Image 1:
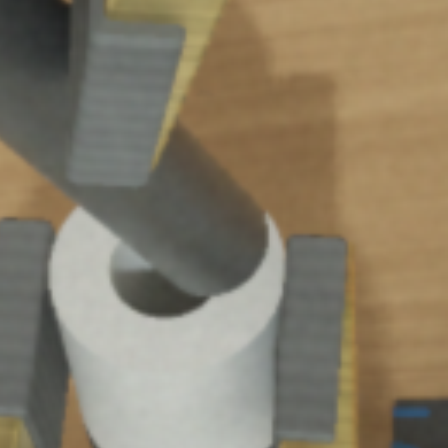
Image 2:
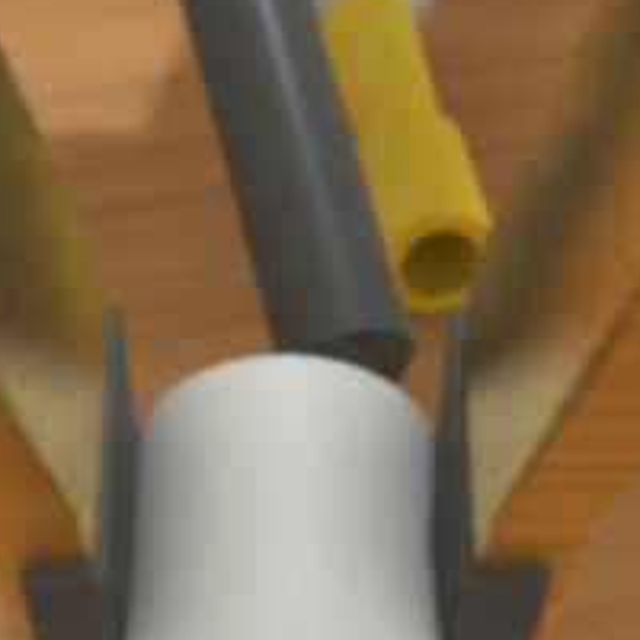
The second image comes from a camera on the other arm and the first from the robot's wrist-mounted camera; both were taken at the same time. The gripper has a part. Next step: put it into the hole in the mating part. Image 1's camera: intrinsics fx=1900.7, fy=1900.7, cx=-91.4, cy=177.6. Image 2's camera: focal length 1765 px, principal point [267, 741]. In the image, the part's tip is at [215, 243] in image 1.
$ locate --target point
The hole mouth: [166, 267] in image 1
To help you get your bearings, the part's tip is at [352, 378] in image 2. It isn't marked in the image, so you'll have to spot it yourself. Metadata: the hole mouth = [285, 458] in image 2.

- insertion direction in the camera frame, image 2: [-0.01, 0.86, -0.50]
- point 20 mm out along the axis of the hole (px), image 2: [286, 281]
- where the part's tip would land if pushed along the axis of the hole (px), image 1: [219, 280]
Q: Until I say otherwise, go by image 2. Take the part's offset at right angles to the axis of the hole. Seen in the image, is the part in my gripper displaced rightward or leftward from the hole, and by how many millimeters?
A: Rightward, 5.7 mm
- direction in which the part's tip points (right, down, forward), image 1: [0.44, 0.32, 0.84]
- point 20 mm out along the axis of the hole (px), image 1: [151, 166]
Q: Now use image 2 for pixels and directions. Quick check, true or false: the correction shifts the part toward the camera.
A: False
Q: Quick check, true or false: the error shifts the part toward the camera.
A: True
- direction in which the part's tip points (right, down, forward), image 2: [0.23, 0.93, -0.28]
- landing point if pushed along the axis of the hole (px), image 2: [353, 449]
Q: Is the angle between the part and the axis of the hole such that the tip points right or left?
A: right
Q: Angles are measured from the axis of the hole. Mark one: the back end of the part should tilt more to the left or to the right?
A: right
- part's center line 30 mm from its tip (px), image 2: [269, 85]
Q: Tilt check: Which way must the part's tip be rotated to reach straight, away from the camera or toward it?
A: The tip must be rotated 13.8° toward the camera.
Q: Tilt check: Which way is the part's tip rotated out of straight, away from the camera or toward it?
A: The tip is rotated 13.8° away from the camera.
